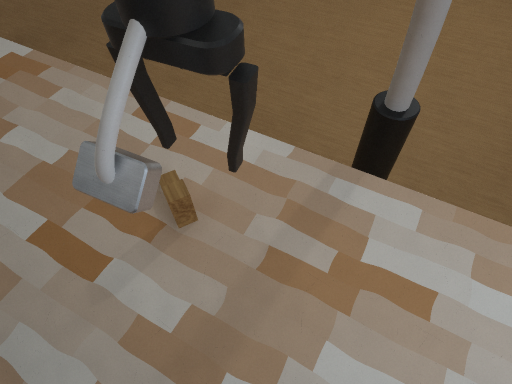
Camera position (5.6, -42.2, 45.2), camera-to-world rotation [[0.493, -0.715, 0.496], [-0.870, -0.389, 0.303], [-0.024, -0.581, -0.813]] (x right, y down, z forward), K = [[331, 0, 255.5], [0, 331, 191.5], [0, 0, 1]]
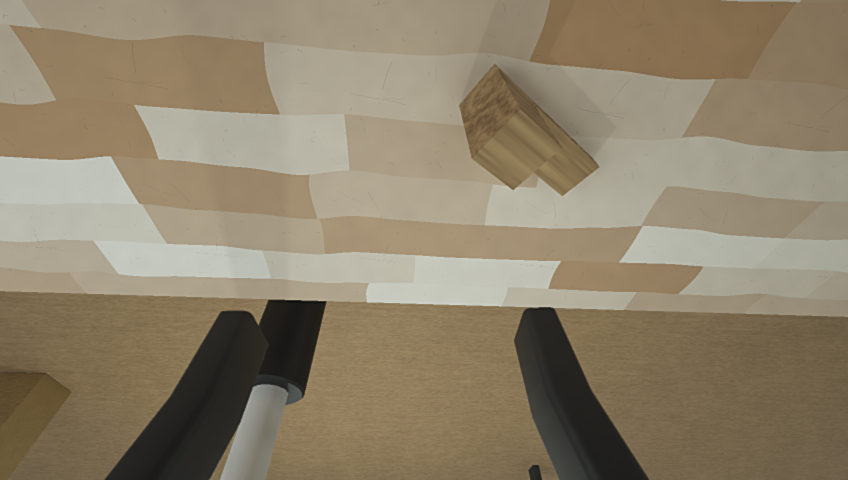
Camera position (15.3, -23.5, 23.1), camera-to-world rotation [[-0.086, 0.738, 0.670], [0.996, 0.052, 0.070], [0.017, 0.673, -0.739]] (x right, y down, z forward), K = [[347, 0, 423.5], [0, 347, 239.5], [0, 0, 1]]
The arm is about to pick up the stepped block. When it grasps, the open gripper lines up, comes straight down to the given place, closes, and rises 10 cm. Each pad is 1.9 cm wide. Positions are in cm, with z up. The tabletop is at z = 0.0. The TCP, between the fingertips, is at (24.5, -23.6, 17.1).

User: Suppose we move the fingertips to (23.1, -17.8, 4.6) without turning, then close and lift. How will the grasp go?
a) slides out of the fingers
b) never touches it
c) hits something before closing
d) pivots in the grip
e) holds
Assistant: e
